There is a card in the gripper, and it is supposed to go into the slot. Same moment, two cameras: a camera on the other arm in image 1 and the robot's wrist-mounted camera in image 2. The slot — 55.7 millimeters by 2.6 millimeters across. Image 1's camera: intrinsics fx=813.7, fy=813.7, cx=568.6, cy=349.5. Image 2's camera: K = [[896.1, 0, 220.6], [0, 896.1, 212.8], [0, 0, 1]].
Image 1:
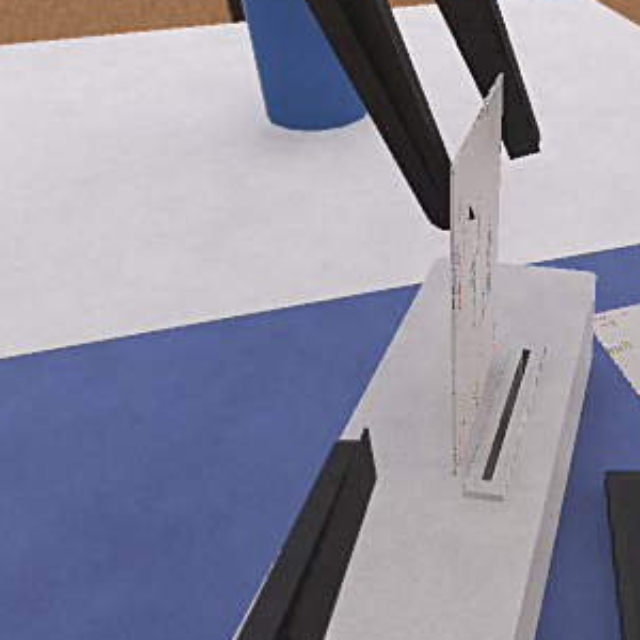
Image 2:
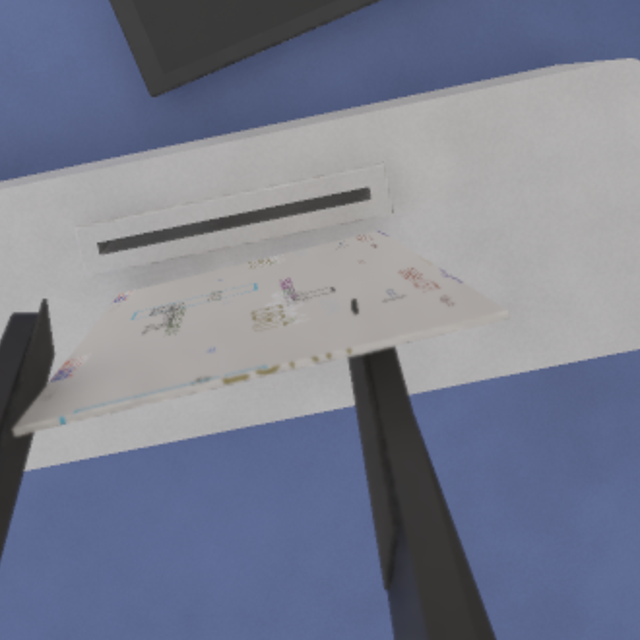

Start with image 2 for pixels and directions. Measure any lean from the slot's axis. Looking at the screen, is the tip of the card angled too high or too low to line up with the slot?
Too low
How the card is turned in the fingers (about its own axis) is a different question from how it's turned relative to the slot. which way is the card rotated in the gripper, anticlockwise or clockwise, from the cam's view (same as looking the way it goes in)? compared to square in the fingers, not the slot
anticlockwise
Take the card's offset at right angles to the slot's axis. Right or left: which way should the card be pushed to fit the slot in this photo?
It should be pushed to the left.
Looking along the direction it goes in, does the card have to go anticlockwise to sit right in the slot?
No
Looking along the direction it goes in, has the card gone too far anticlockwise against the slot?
Yes
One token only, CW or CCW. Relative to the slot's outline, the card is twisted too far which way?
CCW
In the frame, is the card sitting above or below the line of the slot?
Below
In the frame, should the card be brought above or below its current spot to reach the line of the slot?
Above
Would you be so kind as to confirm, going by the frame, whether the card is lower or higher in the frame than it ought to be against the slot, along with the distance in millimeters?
Lower, 9 mm
